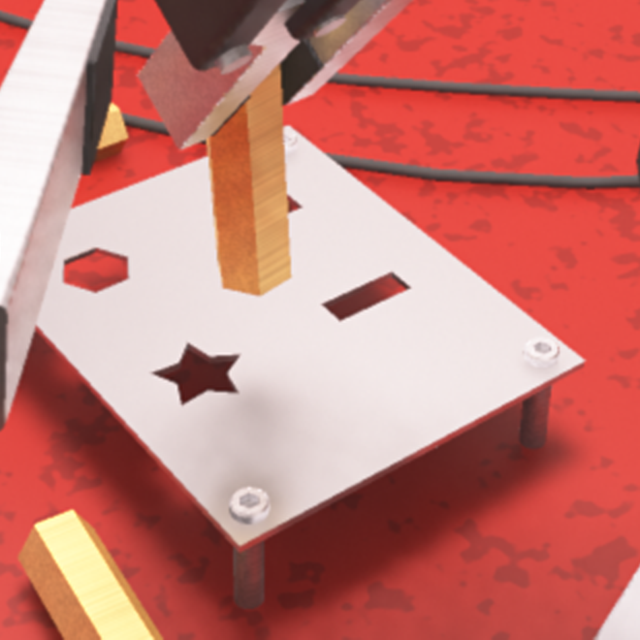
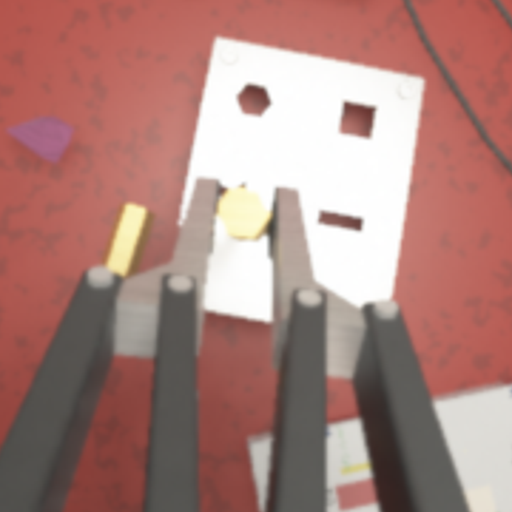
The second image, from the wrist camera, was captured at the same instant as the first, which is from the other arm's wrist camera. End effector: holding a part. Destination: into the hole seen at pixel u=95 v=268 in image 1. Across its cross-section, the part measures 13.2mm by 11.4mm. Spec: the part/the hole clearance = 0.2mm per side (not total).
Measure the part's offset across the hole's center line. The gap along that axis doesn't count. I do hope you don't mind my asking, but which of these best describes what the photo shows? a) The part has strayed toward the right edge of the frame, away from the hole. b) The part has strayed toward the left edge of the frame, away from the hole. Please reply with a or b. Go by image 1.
a
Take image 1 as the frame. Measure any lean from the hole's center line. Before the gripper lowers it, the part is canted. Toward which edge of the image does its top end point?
Left
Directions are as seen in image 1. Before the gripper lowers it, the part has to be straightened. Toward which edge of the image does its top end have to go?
Right
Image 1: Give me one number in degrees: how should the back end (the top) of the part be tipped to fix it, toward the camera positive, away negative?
-5°
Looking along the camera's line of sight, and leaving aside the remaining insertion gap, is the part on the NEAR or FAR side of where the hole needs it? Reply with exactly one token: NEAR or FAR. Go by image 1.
NEAR
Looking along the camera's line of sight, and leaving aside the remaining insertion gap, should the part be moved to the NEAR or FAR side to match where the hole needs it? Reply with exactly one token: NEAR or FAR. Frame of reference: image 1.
FAR
